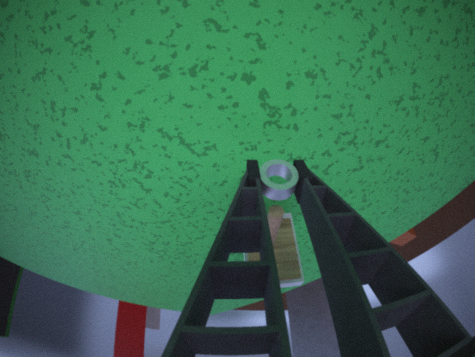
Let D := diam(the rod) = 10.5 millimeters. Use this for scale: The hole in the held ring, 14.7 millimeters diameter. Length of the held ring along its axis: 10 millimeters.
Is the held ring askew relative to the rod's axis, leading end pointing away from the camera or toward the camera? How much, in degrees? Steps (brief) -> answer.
If it were straight, the held ring would be seen about 41° from end-on
It's seen about 39° from end-on
Its back end leans 41 - 39 = 2° toward the camera, so its leading end points away from the camera
Final answer: 2° away
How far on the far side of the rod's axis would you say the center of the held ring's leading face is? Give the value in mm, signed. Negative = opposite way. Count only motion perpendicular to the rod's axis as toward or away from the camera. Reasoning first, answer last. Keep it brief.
Leading end at (276, 185), rod at (276, 211)
Gap along the axis ≈ 25.1 mm
Pushed straight on, it lands at (271, 209)
Its miss has a component of 0.8 px away from the camera
Scale that way ≈ 1.22 px/mm
Offset = 0.8 / 1.22 = 0.7 mm
Final answer: +0.7
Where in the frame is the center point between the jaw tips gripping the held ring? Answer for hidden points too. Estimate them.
(274, 172)
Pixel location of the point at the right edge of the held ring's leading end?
(294, 189)
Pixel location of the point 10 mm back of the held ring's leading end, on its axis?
(279, 174)
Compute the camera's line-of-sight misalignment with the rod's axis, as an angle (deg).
35
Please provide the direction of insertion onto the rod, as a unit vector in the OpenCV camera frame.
[0.00, 0.67, 0.74]
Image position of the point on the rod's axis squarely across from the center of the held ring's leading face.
(282, 187)
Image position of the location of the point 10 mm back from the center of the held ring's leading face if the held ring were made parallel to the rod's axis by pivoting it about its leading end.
(279, 173)
